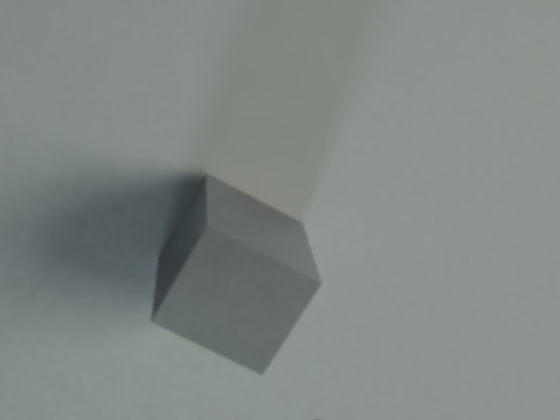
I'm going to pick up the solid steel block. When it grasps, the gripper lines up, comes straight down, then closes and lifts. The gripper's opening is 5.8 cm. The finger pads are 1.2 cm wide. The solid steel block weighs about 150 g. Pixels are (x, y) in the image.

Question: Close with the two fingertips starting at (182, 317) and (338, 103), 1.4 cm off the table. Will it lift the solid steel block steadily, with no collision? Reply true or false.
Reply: true
